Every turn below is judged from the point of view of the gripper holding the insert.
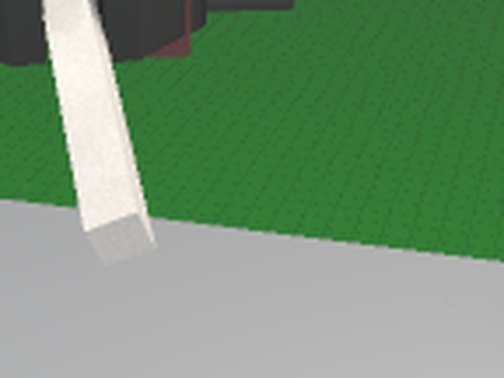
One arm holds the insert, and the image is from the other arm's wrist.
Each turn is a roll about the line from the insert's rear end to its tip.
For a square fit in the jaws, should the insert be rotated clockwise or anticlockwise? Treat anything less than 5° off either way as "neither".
Anticlockwise
